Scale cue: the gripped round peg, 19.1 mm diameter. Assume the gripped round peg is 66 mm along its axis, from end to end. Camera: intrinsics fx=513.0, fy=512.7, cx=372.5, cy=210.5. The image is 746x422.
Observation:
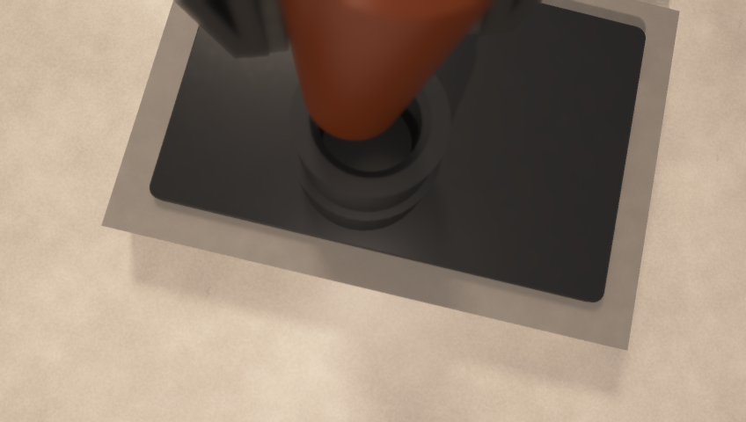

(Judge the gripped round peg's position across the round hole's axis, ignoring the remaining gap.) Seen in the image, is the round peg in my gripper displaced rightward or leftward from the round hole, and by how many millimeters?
Leftward, 4 mm

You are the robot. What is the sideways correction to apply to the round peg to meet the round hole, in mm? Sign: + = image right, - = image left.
+4 mm
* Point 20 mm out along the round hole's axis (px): [376, 77]
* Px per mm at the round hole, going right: 5.1
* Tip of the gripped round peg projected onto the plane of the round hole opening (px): [353, 100]
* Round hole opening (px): [370, 118]

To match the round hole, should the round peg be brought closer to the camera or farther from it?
Closer
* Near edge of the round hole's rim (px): [366, 169]
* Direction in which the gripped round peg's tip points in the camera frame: [-0.09, -0.02, 1.00]
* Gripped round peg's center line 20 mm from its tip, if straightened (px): [355, 39]
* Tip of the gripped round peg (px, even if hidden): [354, 90]

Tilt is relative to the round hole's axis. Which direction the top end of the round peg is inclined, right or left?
It is inclined to the right.

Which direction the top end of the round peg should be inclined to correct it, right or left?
It should be inclined to the left.

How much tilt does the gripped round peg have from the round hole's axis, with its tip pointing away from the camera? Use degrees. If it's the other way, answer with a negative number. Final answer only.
9
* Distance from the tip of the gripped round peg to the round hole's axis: 5 mm
